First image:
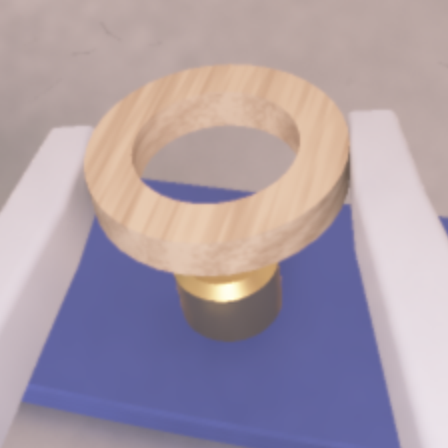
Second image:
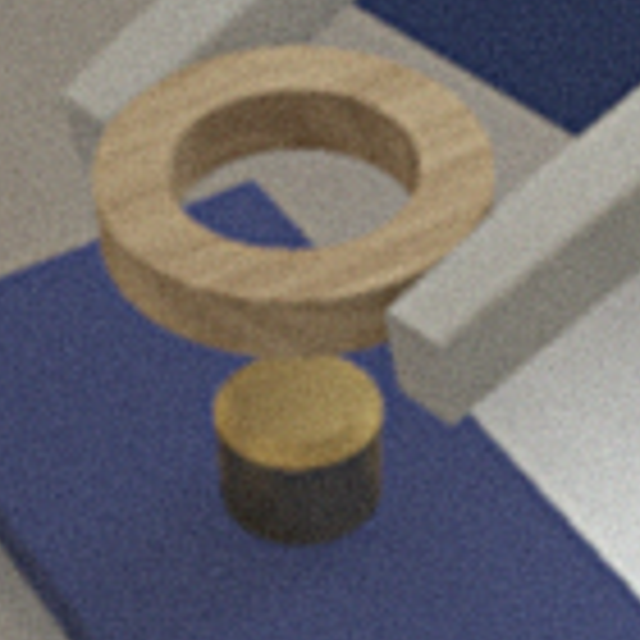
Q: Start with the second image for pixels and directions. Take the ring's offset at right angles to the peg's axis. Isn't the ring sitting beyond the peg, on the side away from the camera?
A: Yes
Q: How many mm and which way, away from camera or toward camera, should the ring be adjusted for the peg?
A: 2.8 mm toward the camera.
